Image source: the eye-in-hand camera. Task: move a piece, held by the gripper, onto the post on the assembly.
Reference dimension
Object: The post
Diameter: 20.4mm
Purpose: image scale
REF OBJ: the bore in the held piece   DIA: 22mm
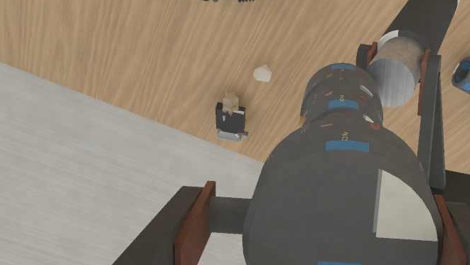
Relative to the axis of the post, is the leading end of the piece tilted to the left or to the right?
Left
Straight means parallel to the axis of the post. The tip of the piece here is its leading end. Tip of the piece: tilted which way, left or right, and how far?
16.7° to the left
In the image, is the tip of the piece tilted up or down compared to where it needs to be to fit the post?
down
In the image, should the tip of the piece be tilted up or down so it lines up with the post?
up
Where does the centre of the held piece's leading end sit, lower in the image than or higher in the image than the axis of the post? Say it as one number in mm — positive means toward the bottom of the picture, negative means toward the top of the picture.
+4.6
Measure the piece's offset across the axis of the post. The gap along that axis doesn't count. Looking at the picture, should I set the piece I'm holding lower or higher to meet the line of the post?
higher
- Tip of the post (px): (388, 83)
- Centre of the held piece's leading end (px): (341, 99)
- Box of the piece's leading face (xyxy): [304, 62, 378, 134]
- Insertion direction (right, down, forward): [0.30, -0.41, 0.86]
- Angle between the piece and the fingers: 0.0 degrees
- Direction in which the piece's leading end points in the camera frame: [0.01, -0.28, 0.96]
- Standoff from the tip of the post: 9.9 mm
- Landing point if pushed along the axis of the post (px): (348, 89)
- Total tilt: 19.4 degrees
